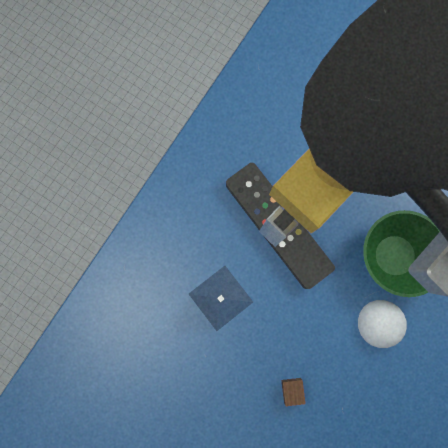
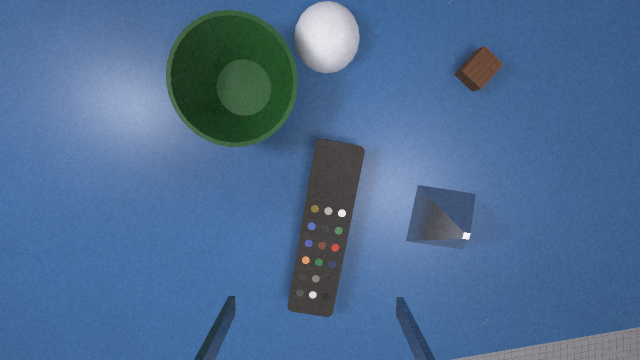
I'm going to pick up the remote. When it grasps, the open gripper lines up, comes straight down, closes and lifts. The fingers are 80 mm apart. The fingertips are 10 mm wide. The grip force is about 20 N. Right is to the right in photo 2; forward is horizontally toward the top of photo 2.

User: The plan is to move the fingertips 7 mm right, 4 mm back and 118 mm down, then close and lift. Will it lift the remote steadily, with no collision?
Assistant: Yes.
